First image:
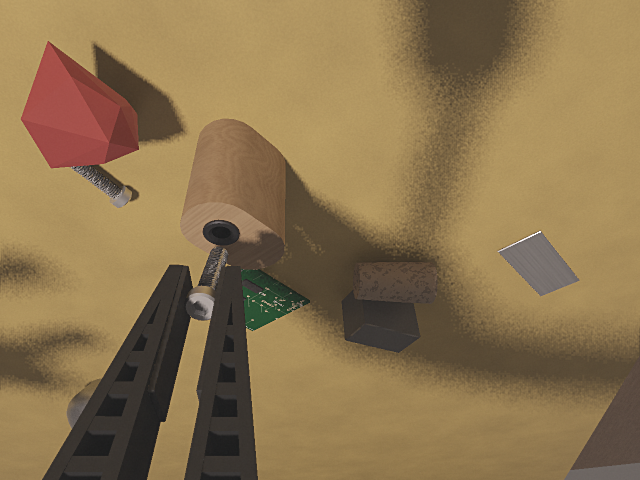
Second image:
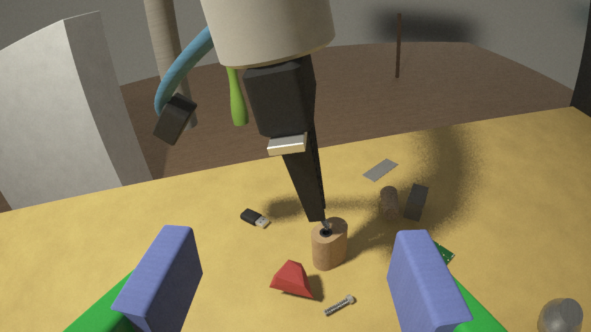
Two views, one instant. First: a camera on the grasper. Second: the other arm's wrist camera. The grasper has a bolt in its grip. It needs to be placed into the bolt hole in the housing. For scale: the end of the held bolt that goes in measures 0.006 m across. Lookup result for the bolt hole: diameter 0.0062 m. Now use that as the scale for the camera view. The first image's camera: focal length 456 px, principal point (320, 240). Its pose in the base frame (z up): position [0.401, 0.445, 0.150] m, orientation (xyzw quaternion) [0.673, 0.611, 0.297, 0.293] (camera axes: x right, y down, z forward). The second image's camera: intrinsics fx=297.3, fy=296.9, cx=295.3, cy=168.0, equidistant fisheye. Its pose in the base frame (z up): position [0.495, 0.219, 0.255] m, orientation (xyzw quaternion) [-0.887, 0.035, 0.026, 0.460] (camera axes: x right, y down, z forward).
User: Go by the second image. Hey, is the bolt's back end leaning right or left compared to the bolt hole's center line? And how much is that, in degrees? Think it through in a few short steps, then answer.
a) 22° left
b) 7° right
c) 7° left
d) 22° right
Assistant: Leading end at (327, 226)
10 mm back along its center line: (323, 219)
If it were straight, that would be at (327, 219)
The difference has a component of 4.1 px left
At about 1.11 px/mm, that's 4.1 / 1.11 = 3.7 mm
Its back end leans asin(3.7 / 10) = 22° that way, so its leading end points right
Answer: a

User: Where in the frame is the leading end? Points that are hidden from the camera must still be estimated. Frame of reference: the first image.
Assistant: (219, 253)

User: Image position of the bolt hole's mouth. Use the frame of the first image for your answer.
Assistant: (221, 234)

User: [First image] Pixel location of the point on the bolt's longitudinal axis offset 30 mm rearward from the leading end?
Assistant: (200, 308)

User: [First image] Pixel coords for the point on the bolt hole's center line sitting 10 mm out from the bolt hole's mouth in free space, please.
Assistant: (218, 257)

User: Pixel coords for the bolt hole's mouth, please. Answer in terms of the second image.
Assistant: (325, 231)

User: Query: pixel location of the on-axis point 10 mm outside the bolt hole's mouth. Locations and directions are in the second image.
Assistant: (325, 224)

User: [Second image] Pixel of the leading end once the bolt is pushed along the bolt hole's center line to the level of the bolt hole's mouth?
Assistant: (327, 231)

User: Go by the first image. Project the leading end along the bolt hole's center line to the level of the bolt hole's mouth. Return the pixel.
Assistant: (221, 237)

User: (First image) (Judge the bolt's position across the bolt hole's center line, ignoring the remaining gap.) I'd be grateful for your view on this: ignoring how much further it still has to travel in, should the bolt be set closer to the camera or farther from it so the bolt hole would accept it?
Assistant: closer

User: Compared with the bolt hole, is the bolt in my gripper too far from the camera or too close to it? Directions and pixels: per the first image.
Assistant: It's too far from the camera.
